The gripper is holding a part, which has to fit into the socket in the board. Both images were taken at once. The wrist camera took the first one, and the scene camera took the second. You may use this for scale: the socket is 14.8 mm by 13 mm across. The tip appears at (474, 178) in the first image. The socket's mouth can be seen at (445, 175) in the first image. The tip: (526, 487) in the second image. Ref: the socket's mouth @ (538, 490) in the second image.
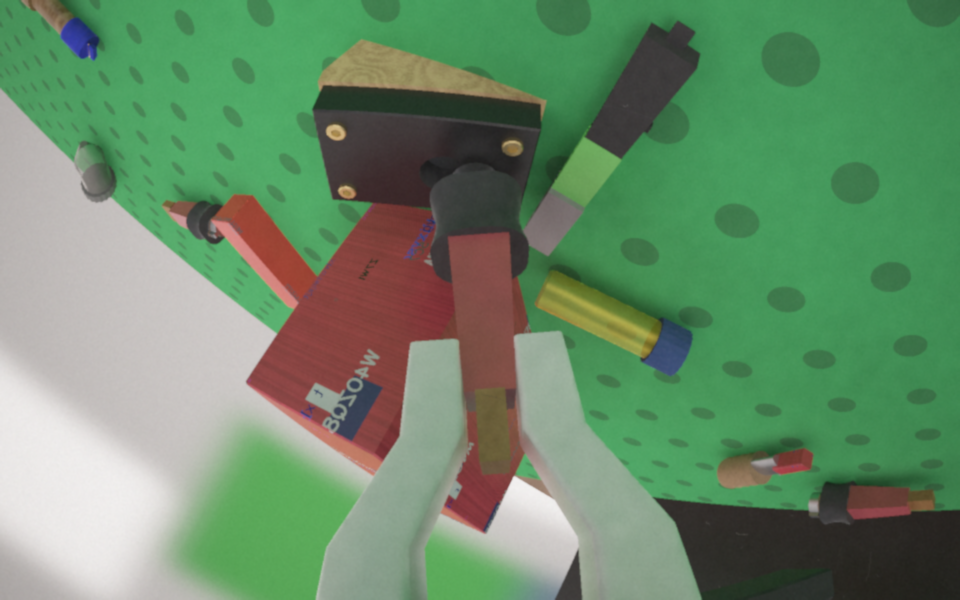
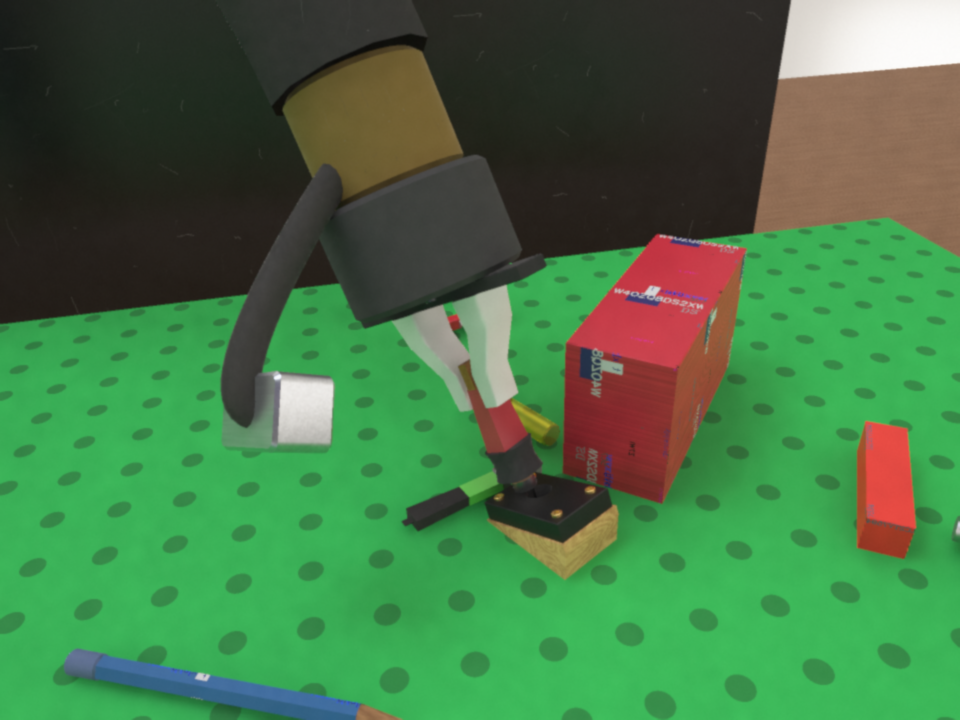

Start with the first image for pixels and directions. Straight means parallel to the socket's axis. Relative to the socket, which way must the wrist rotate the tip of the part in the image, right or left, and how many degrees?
Right, 7.2 degrees

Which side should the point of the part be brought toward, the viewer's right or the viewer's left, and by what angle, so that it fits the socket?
The viewer's right, 7.2°

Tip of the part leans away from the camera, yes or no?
Yes

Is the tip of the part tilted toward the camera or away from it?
away

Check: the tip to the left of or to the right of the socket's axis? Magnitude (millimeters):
7.1 mm right

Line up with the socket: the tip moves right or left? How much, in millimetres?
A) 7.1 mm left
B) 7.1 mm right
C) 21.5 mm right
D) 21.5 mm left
A

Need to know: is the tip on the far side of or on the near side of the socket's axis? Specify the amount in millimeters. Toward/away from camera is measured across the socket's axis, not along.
1.4 mm to the near side

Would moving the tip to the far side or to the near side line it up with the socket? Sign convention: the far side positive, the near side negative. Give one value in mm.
+1.4

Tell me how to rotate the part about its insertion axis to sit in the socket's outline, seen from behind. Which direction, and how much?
Clockwise, 7.9 degrees

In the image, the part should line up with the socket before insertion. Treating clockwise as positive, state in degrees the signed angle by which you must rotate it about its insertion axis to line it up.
+7.9°
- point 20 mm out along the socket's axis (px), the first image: (435, 242)
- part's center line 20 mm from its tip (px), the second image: (510, 449)
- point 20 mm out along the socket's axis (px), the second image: (527, 452)
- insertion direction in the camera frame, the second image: [0.29, 0.92, 0.25]
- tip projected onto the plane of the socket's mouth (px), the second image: (527, 489)
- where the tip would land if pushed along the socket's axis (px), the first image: (474, 174)
